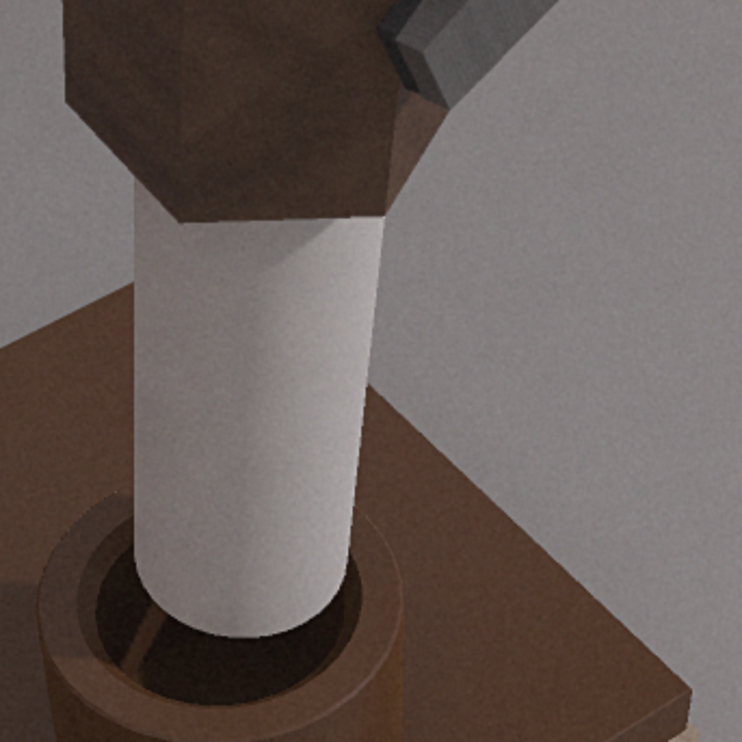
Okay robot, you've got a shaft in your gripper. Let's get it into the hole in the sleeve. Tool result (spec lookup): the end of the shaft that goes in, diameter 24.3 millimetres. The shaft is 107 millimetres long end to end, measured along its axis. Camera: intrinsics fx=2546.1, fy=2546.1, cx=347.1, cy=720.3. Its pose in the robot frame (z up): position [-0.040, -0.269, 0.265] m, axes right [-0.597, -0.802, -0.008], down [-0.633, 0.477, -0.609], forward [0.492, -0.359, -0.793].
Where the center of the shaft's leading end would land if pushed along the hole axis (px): (241, 581)
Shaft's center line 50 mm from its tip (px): (257, 248)
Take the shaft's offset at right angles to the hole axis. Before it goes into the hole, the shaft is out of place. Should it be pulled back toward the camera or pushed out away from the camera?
Pulled back
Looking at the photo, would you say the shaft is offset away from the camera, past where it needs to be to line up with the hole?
Yes
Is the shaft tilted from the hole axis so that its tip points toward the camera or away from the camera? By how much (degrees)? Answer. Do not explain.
Away, 3°
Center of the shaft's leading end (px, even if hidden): (240, 561)
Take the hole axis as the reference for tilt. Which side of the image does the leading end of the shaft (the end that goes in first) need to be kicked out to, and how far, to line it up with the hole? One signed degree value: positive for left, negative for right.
-4°
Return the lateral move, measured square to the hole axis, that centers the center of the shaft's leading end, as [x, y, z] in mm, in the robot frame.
[-0.2, 3.3, 0.0]
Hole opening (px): (219, 596)
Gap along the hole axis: 3.5 mm
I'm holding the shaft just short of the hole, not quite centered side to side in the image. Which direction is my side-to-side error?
Rightward.
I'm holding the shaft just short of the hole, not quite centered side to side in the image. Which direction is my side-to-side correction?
Leftward.
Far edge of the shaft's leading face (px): (236, 491)
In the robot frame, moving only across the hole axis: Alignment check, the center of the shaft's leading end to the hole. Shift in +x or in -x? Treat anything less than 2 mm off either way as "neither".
neither
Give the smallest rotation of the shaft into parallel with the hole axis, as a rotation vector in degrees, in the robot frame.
[-2, 5, 0]
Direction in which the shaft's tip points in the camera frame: [-0.07, 0.56, 0.82]
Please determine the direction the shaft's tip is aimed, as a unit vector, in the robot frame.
[0.09, 0.03, -1.00]
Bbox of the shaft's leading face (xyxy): [150, 492, 330, 633]
